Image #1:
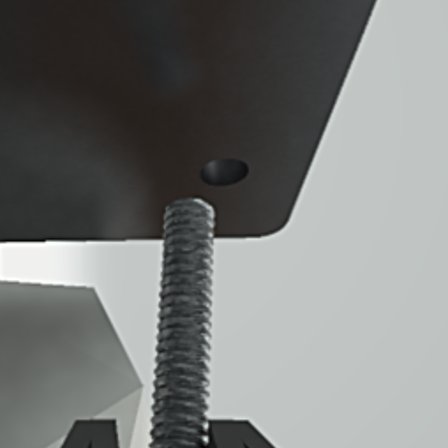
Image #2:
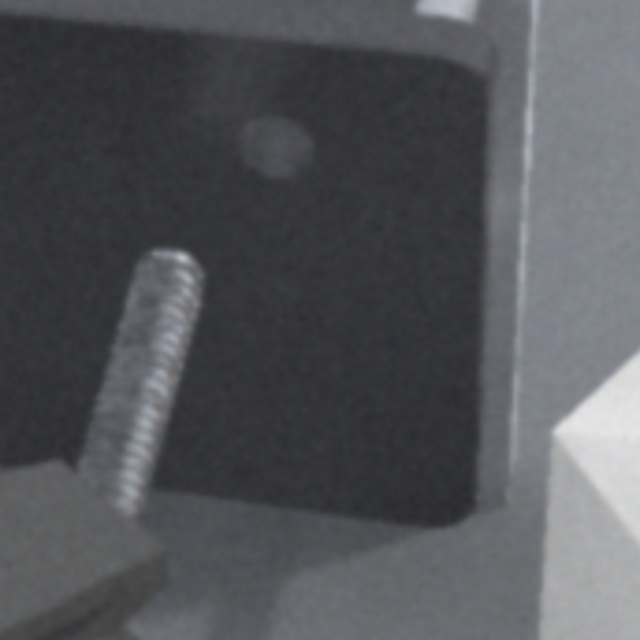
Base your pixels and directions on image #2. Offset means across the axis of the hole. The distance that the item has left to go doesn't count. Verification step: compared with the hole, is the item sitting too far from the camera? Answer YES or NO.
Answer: YES
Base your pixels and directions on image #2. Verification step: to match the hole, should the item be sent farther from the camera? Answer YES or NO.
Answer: NO
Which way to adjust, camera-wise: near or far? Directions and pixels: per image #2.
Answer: Near.
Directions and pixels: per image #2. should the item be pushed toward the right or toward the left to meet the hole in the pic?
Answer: toward the right
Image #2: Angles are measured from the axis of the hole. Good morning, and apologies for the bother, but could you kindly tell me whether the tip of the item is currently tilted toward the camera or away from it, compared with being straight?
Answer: Toward
